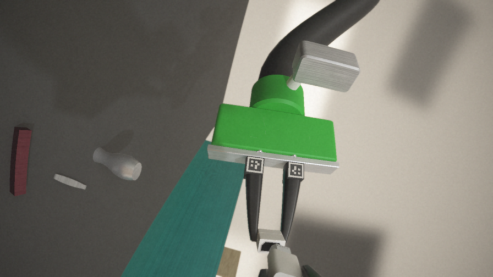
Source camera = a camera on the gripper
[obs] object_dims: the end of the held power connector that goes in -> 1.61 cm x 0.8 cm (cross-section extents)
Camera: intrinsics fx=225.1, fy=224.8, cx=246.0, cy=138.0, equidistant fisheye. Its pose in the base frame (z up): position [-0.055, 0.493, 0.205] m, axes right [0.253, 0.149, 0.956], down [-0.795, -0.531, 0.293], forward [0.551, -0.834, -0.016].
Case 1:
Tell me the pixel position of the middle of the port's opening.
(271, 247)

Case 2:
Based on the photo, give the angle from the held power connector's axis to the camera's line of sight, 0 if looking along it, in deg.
29

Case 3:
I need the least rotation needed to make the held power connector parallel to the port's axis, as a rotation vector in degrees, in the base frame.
[3, 2, -2]

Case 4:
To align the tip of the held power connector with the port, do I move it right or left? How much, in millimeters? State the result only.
6 mm left

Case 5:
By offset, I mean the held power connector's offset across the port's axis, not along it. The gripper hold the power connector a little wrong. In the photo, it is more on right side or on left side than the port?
Right side

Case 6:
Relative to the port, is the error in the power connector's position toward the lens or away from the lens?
Toward the lens

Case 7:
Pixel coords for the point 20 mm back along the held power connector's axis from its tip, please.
(283, 263)

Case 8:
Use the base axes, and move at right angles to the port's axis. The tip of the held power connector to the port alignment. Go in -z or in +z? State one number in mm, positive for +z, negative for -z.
-3

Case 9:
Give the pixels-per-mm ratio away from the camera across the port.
1.0

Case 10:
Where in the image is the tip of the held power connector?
(280, 249)

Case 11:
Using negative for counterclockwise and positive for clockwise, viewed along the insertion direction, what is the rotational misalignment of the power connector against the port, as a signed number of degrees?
+15°

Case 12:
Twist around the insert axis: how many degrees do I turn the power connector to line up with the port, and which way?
15°, counterclockwise

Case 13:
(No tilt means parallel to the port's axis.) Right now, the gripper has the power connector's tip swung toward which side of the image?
Right

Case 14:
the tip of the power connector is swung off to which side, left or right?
right

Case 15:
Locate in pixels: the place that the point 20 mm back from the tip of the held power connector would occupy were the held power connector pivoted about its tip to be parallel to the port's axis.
(285, 262)
